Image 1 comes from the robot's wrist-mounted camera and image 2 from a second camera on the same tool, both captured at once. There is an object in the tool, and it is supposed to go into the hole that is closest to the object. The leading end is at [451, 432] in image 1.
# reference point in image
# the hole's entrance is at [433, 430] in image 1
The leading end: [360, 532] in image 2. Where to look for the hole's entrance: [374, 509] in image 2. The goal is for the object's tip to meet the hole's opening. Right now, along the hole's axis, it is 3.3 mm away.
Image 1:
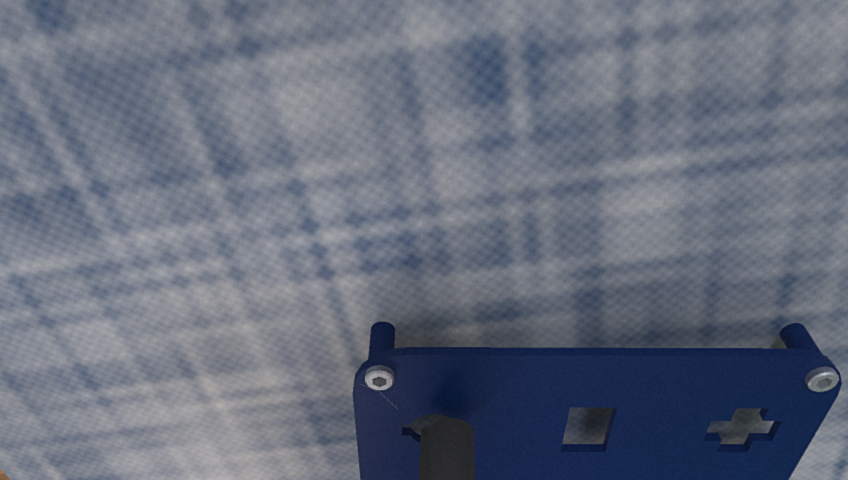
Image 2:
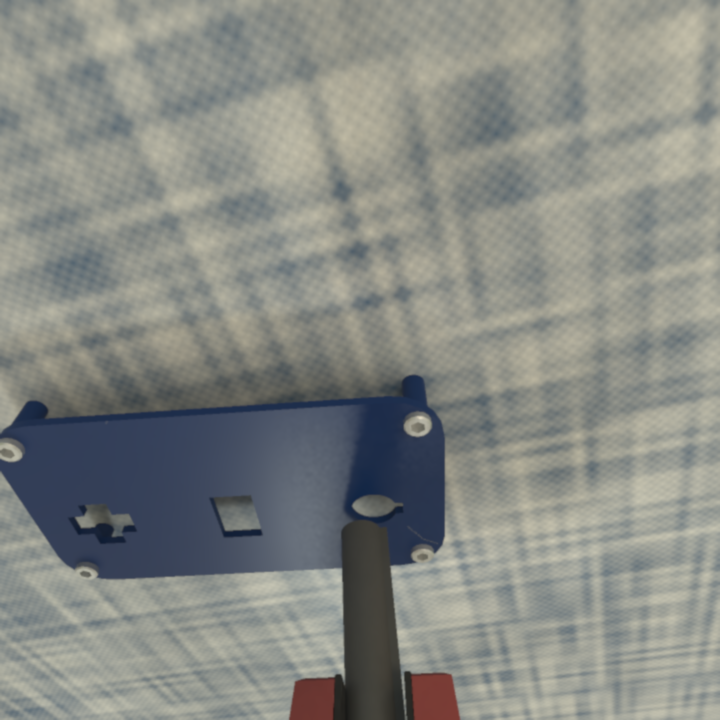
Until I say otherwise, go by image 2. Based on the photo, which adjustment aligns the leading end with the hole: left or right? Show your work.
Leading end at [360, 532], hole at [374, 509]
Gap along the axis ≈ 3.3 mm
Pushed straight in, it lands at [360, 520]
Its miss has a component of 13.4 px left
Scale that way ≈ 4.39 px/mm
Offset = 13.4 / 4.39 = 3.1 mm
=> Right

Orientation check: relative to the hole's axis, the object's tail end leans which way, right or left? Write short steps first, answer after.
Leading end at [360, 532]
30 mm back along its center line: [368, 669]
If it were straight, that would be at [361, 669]
The difference has a component of 7.4 px right
At about 5.42 px/mm, that's 7.4 / 5.42 = 1.4 mm
Its tail end leans asin(1.4 / 30) = 3° that way, so its leading end points left
=> Right

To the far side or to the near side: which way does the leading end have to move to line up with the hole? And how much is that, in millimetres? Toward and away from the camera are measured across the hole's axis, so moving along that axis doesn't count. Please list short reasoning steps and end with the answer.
Image 2: leading end at [360, 532], hole at [374, 509]
Image 1: leading end at [451, 432], hole at [433, 430]
Let g be the gap along the axis, d the offset away from image 2's camera, and s the offset to the right in image 2
s ≈ -3.0 mm
In image 2 it looks 5.0 mm out along the axis: 0.78 g + 0.62 d + 0.01 s = 5.0
In image 1 it looks 0.5 mm out along the axis: 0.8 g - 0.6 d - 0.06 s = 0.5
Solving: g = 3.3 mm, d = 3.9 mm
=> Near side, 3.9 mm
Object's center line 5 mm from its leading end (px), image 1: [450, 454]
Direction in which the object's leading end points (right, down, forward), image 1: [0.05, -0.60, 0.80]
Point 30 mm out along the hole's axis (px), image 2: [377, 640]
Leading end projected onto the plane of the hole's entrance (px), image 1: [450, 418]
